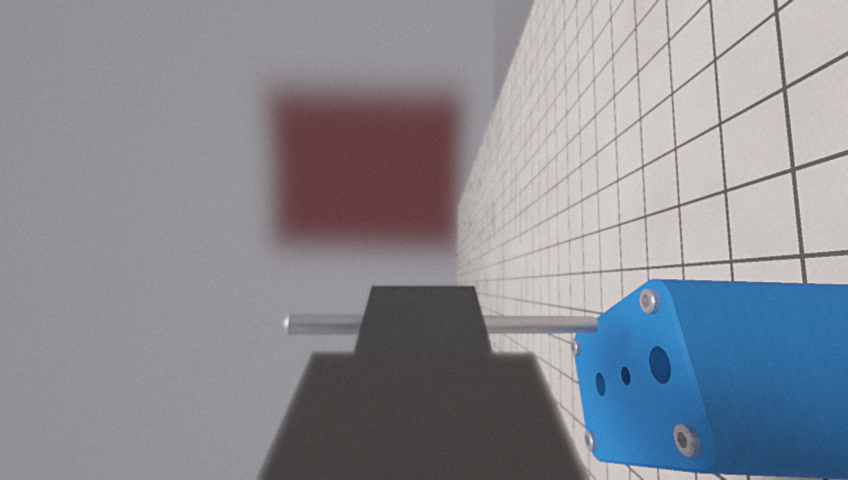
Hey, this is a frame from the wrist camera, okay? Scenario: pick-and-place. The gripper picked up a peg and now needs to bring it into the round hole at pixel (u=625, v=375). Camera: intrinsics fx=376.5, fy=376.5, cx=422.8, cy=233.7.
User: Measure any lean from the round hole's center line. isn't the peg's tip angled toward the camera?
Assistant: no

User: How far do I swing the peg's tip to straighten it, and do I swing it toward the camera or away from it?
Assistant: 14°, toward the camera

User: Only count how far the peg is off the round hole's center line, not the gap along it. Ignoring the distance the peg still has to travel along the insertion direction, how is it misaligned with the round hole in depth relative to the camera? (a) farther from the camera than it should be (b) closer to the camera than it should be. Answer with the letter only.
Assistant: b

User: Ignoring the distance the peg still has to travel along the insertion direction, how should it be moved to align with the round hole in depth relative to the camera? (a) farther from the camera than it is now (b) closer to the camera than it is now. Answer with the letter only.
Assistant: a

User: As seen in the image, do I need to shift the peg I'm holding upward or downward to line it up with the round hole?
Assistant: downward

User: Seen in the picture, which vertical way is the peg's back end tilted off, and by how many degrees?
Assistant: Down, 2°
